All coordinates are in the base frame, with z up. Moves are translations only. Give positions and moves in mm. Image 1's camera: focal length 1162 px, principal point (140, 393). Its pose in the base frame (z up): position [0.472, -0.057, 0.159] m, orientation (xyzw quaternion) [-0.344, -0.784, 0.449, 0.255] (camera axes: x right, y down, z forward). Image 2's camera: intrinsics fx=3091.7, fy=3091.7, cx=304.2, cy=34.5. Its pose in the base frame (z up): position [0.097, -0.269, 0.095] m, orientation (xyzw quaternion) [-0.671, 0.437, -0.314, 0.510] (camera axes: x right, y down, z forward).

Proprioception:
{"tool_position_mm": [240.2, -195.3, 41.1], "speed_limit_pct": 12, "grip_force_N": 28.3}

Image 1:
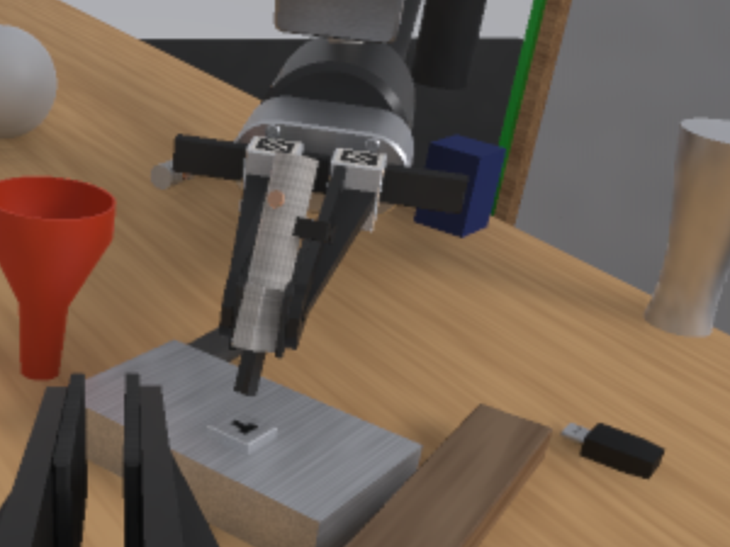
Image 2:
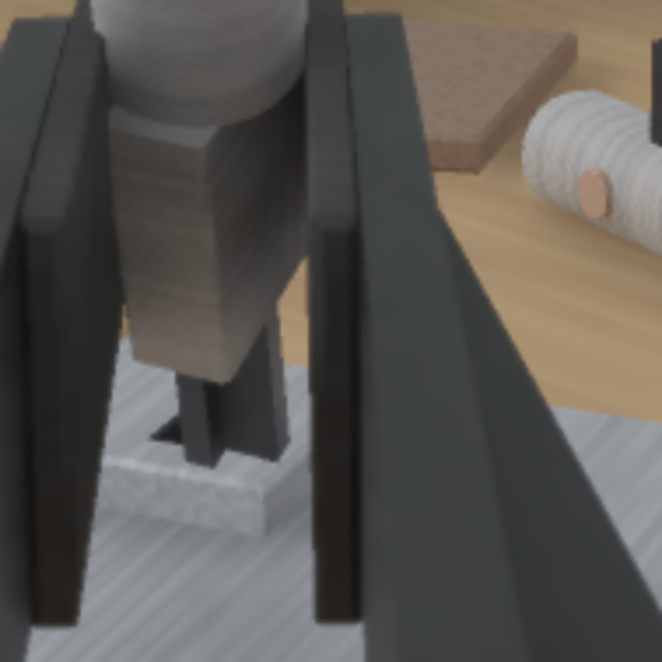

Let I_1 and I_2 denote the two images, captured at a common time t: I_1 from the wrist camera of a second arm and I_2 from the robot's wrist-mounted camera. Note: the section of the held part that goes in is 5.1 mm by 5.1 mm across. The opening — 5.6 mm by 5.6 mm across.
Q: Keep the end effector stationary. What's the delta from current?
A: [0.0, 0.0, 0.0]
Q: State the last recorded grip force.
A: 28.3 N
